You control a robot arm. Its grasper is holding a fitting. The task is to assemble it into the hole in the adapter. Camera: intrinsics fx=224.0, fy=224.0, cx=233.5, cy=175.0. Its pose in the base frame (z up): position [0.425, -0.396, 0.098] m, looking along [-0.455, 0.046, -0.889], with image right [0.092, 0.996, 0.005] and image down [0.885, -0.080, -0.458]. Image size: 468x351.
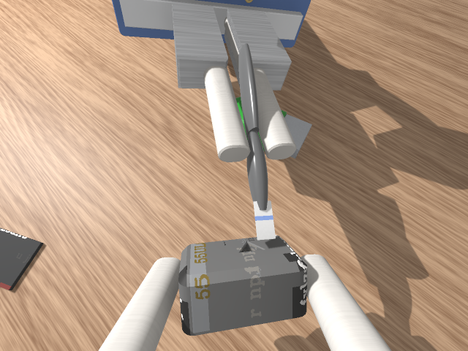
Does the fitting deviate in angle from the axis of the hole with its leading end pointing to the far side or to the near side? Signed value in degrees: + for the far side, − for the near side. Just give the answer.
-25
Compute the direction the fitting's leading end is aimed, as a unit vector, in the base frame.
[0.98, -0.01, -0.18]
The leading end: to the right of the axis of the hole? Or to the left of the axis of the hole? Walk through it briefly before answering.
Leading end at [264, 239], hole at [250, 247]
Gap along the axis ≈ 2.7 mm
Pushed straight in, it lands at [264, 247]
Its miss has a component of 14.3 px right
Scale that way ≈ 3.12 px/mm
Offset = 14.3 / 3.12 = 4.6 mm
Final answer: right
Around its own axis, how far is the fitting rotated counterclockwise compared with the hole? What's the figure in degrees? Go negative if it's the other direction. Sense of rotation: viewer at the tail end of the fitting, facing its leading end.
4
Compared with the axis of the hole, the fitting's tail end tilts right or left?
left
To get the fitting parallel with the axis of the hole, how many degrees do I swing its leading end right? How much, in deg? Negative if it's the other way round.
-5
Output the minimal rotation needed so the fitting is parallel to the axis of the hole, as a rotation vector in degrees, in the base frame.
[0, 25, -2]
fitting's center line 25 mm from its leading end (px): [256, 165]
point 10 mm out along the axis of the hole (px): [249, 217]
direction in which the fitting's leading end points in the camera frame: [0.08, 0.96, -0.29]
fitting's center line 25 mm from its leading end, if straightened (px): [263, 161]
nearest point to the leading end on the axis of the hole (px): [250, 239]
